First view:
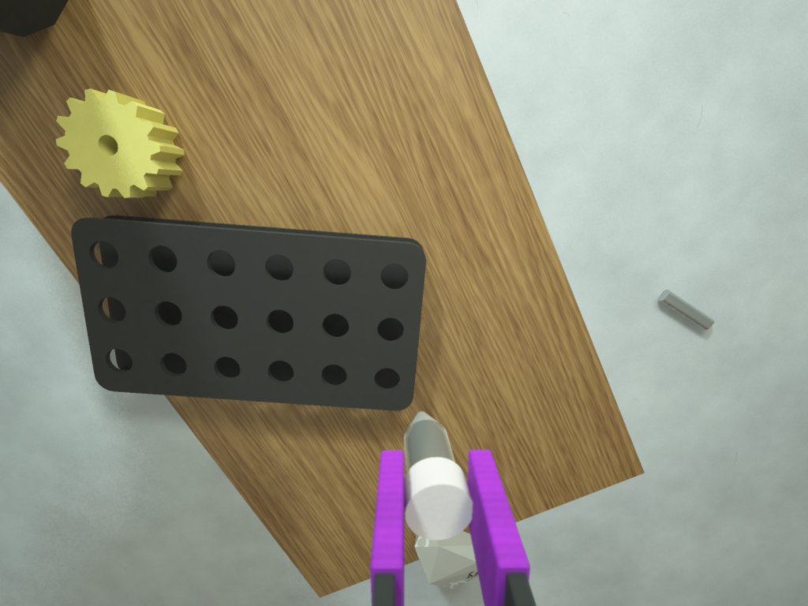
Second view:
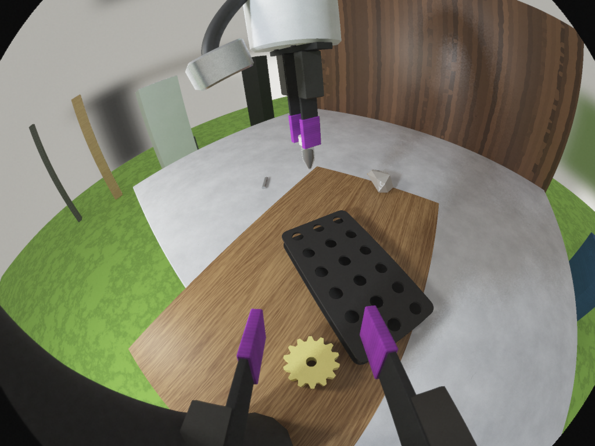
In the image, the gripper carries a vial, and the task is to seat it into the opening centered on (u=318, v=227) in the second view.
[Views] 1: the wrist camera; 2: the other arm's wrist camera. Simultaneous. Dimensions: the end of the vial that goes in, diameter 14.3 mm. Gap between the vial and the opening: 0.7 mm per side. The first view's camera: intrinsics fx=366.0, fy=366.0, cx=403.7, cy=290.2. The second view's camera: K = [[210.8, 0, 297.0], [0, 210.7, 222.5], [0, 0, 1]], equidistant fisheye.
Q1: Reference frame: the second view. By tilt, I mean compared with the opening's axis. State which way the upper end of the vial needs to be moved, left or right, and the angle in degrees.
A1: Right, 3 degrees

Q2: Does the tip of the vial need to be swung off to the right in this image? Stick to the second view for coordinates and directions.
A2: No.

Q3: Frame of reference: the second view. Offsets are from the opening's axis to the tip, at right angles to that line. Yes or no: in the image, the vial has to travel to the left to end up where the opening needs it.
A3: No

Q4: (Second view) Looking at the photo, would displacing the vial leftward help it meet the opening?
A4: No

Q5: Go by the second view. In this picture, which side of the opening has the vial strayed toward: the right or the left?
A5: It has strayed toward the left.

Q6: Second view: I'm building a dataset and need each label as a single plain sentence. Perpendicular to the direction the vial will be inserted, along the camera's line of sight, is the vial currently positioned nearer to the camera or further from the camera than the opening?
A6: It is positioned further from the camera.

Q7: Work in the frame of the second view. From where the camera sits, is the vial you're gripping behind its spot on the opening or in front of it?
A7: Behind

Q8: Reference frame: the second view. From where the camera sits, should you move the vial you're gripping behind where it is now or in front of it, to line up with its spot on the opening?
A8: In front

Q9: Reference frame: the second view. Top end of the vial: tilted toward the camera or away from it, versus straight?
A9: Away

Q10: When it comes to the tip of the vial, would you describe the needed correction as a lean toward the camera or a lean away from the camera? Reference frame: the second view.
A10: Away
